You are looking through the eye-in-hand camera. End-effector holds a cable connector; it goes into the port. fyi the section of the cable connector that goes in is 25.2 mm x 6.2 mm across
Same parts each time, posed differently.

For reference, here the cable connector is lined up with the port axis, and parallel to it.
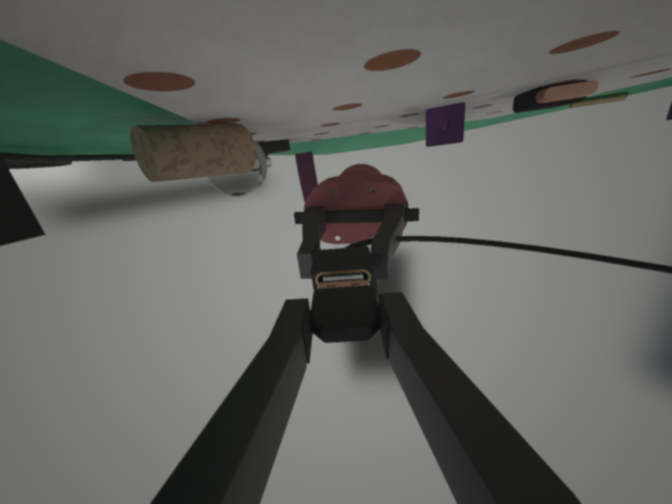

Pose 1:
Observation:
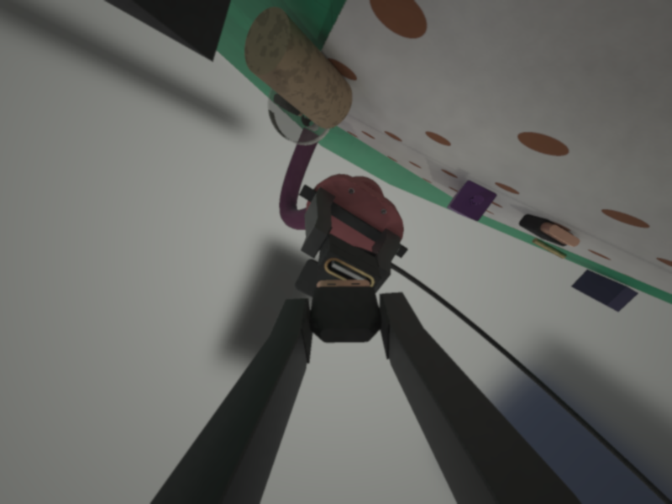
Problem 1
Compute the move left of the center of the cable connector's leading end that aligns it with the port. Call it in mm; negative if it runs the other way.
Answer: -4

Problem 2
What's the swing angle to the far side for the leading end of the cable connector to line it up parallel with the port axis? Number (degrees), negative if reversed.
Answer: 2

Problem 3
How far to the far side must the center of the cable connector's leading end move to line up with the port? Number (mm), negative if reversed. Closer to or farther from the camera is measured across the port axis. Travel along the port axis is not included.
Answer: 0

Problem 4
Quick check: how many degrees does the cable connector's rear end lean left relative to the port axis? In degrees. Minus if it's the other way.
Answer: 0

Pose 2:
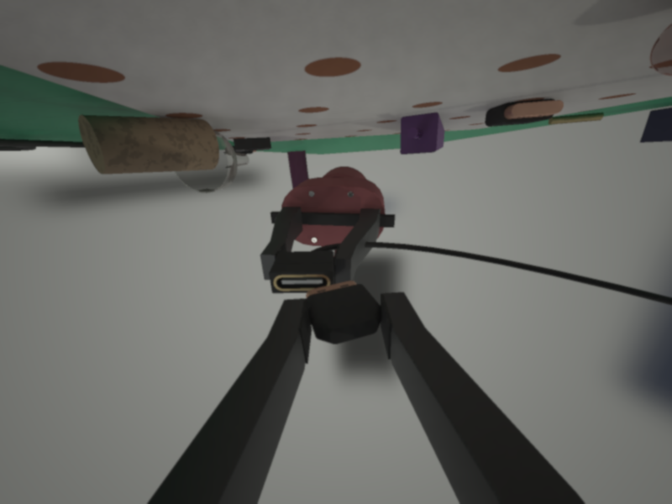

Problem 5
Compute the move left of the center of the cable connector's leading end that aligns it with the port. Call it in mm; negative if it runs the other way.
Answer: 15

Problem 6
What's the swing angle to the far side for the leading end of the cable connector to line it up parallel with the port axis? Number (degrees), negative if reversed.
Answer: -8

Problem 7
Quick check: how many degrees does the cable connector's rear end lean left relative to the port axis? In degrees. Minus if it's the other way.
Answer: -15

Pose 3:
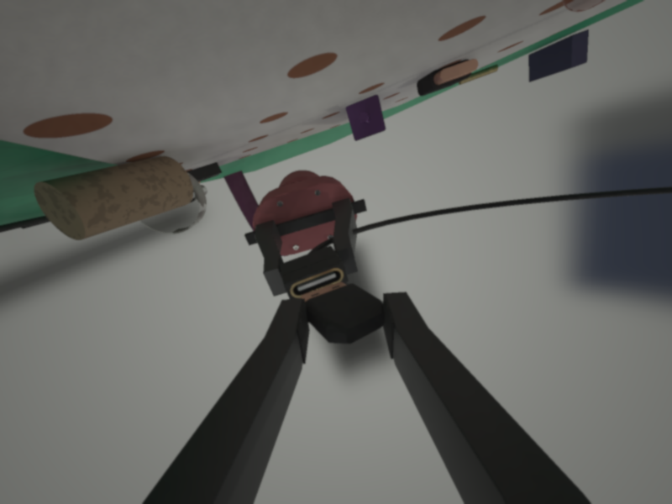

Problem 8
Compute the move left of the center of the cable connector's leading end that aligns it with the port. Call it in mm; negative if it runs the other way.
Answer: 0

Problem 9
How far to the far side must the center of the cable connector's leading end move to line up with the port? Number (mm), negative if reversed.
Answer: 0

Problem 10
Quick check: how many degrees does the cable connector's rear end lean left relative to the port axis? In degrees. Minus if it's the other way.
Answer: -18

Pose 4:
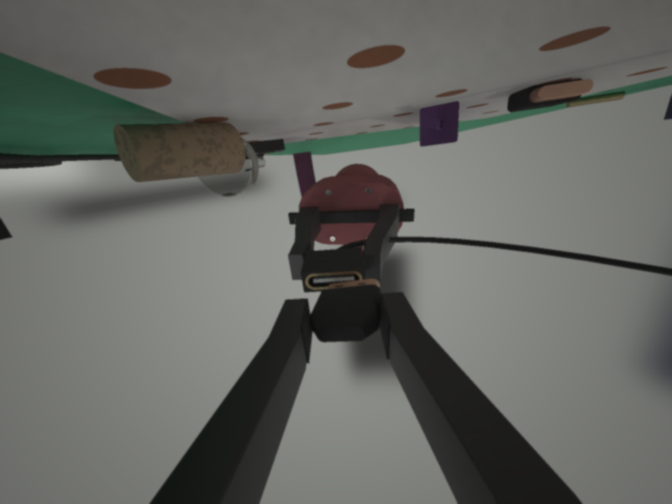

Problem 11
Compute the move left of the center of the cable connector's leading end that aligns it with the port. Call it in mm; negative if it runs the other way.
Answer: 9

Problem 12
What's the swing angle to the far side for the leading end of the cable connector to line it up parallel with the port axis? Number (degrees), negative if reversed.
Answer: 0

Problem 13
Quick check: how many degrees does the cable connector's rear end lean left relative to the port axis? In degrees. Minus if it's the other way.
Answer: 13

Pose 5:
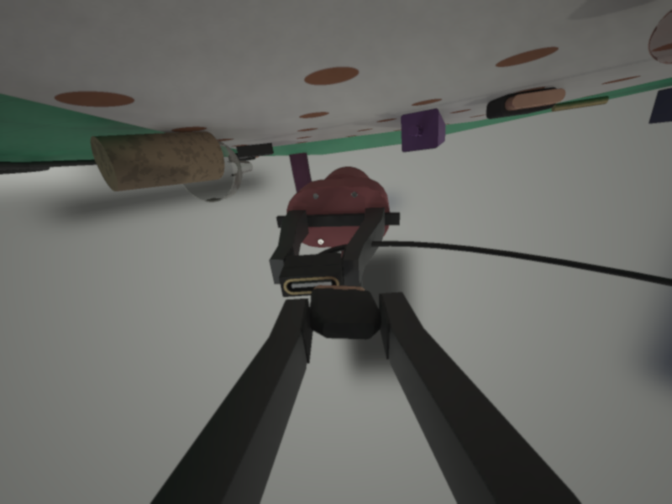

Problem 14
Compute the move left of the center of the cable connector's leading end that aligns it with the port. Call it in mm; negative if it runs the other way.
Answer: 14

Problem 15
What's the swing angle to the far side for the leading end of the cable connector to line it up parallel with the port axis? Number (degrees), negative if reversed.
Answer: -9

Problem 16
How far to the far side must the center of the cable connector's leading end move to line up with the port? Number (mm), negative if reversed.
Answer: 2

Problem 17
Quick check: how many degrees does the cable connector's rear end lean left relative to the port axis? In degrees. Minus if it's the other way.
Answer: -4

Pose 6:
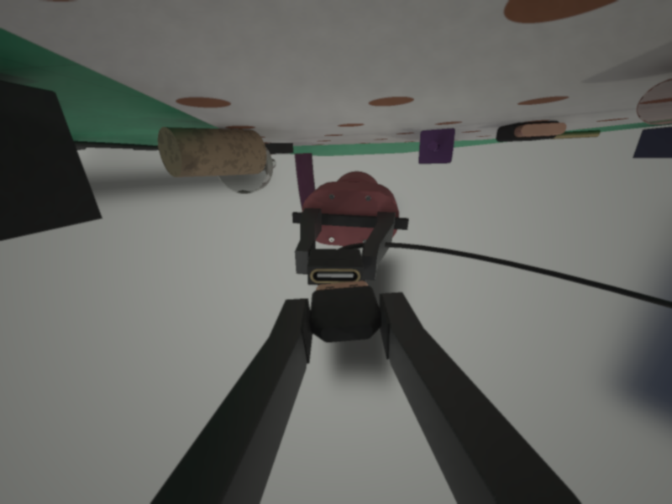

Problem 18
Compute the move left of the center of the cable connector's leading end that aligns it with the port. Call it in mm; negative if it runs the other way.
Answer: 3

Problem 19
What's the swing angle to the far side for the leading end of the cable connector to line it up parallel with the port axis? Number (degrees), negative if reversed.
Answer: -3

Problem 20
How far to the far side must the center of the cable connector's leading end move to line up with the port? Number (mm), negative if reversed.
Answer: 6

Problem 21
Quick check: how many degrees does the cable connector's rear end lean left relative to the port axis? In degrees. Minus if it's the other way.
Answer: -2
